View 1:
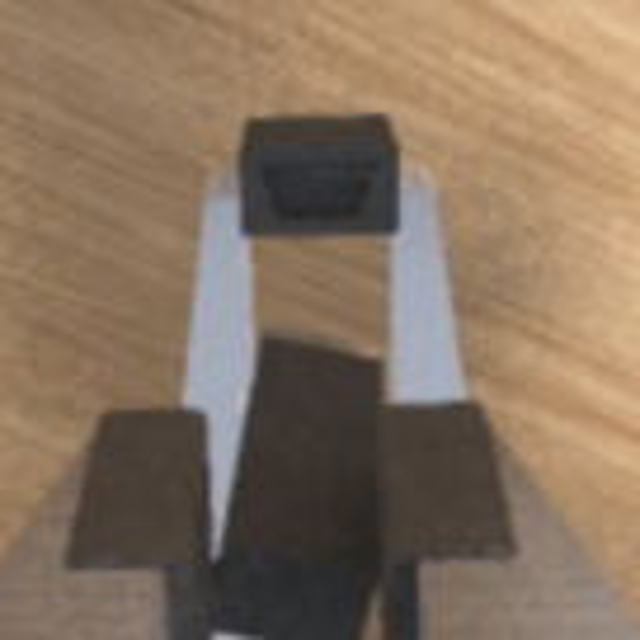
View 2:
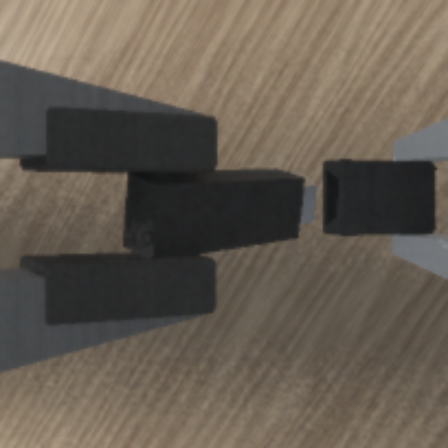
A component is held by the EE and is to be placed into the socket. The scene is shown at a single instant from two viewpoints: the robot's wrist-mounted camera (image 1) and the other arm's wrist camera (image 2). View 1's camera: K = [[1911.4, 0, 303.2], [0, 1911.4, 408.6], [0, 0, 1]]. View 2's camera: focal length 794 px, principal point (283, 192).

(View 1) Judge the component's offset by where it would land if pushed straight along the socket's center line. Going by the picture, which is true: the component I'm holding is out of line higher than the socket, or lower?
lower
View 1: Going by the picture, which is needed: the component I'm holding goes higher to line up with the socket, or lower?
higher
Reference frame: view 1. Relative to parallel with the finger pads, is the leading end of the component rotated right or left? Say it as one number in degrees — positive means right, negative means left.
4
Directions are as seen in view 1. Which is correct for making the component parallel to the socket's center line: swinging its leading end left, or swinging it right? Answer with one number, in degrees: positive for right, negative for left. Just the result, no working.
-3
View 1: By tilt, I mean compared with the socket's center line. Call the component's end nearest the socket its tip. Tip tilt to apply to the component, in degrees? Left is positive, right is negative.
+3°
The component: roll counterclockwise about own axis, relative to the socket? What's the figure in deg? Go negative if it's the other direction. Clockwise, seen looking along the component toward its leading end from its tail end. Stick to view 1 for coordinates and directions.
-14
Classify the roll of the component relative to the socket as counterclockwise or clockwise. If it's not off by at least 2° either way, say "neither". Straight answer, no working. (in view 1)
clockwise
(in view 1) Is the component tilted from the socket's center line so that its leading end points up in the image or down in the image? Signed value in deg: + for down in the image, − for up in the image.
-18
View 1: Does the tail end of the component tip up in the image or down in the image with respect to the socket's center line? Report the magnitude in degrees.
down, 18°
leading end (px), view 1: (316, 353)
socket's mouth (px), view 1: (319, 191)
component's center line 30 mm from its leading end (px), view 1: (296, 552)
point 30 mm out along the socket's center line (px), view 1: (322, 251)
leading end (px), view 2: (307, 200)
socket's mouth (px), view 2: (331, 197)
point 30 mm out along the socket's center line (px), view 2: (193, 196)
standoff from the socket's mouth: 11.7 mm
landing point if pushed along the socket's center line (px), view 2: (362, 201)
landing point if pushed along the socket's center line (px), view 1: (316, 324)
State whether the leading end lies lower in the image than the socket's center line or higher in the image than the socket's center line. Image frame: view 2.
lower
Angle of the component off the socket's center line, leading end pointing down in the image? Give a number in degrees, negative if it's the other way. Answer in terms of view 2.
-4
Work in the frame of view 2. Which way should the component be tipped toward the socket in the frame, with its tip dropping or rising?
dropping
